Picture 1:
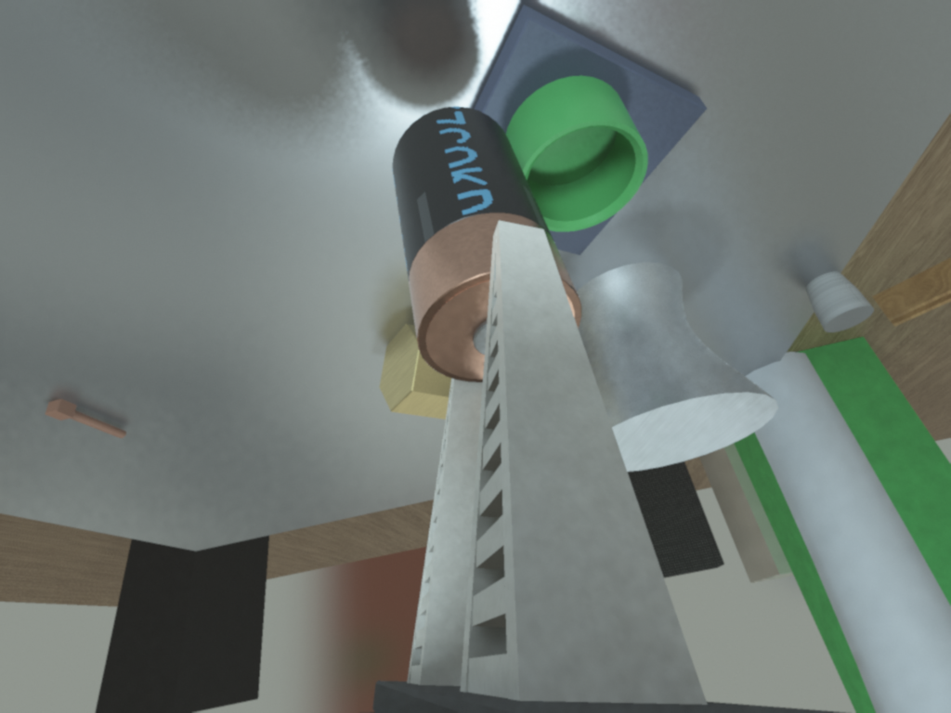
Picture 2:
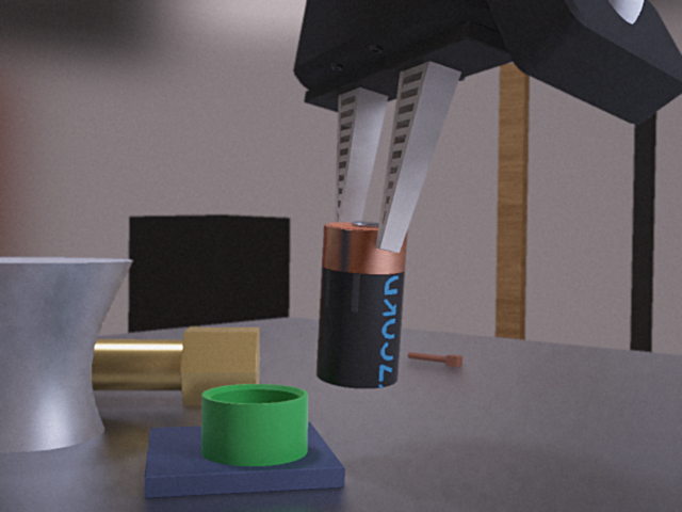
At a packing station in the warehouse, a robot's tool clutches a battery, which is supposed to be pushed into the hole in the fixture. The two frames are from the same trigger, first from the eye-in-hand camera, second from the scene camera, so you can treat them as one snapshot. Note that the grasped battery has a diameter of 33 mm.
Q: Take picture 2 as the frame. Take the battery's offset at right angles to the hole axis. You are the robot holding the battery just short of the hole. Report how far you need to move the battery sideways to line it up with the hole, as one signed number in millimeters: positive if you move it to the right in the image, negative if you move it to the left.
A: -39.8 mm

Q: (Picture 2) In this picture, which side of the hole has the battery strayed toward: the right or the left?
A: It has strayed toward the right.
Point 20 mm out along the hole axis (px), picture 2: (255, 341)
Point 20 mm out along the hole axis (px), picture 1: (600, 228)

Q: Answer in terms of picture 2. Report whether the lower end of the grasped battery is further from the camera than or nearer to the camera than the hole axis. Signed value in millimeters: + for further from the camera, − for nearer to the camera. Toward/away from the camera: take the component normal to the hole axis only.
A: +13.0

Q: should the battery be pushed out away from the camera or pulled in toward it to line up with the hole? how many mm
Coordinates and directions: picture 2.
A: pulled in toward the camera, 13.0 mm
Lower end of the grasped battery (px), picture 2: (356, 377)
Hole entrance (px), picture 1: (581, 182)

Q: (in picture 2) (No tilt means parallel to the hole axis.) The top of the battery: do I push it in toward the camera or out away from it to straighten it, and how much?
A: Out away from the camera, 7 degrees

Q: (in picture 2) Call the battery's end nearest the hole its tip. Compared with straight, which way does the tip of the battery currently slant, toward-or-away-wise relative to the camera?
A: Away from the camera

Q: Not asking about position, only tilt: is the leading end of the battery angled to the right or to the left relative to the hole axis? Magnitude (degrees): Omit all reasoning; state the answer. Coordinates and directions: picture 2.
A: Left, 2 degrees

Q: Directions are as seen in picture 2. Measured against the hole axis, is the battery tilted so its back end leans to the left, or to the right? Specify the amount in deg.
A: Right, 2 degrees
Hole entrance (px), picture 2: (255, 393)
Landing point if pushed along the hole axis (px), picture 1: (451, 158)
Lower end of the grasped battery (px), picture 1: (453, 167)
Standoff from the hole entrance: 4.2 mm
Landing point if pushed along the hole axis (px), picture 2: (356, 387)
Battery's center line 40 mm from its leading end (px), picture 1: (481, 264)

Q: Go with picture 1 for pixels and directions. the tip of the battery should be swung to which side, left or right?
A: right

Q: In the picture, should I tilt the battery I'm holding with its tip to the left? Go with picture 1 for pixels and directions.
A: No

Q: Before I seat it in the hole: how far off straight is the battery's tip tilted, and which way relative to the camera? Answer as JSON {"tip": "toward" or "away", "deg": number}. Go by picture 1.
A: {"tip": "away", "deg": 6}

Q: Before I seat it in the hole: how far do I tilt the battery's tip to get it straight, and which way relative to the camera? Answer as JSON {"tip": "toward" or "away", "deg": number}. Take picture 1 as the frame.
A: {"tip": "toward", "deg": 6}
